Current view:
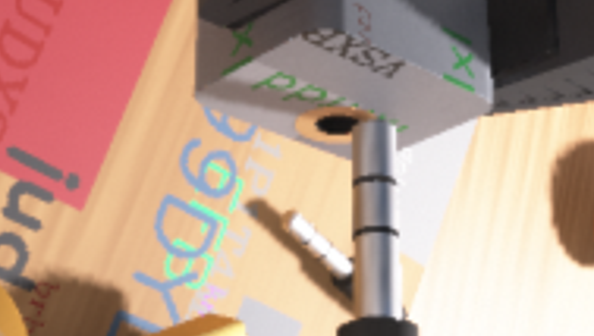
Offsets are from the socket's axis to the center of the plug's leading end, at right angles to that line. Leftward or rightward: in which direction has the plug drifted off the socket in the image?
Rightward
